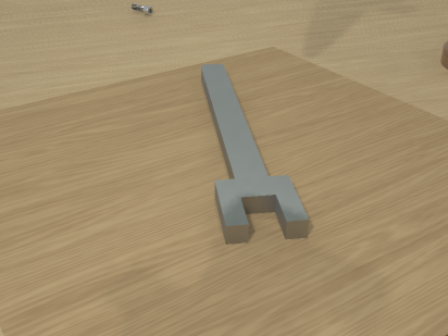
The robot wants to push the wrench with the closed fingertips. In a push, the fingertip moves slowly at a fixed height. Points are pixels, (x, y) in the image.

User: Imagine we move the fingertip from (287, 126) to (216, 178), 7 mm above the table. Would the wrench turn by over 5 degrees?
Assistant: Yes
